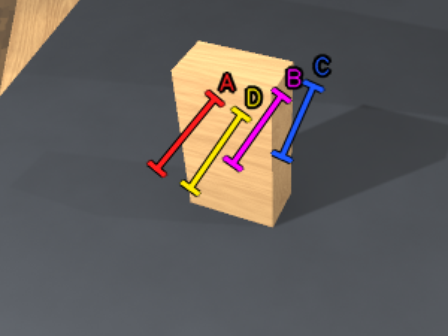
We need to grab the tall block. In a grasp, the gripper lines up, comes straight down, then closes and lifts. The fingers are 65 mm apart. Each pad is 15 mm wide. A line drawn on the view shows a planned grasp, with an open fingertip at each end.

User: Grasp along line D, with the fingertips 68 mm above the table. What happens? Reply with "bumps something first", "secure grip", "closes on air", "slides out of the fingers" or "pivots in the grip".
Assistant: bumps something first
